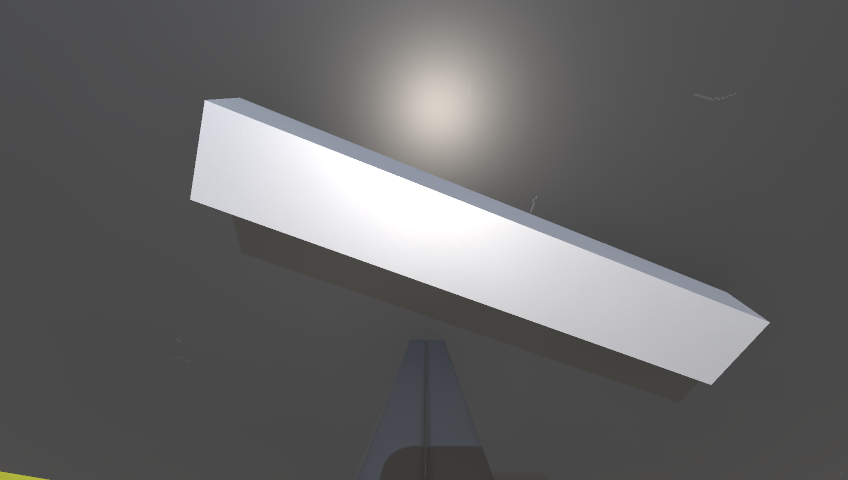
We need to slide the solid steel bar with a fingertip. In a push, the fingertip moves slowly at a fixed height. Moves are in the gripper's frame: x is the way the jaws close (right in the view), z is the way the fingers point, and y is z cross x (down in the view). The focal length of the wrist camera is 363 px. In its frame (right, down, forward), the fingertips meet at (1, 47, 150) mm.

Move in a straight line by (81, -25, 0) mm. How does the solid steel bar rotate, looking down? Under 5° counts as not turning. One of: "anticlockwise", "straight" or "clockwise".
anticlockwise

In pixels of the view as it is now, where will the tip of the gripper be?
(637, 306)

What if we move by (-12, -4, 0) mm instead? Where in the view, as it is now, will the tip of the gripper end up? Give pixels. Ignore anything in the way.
(396, 345)

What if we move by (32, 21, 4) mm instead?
(498, 387)

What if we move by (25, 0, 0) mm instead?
(486, 355)
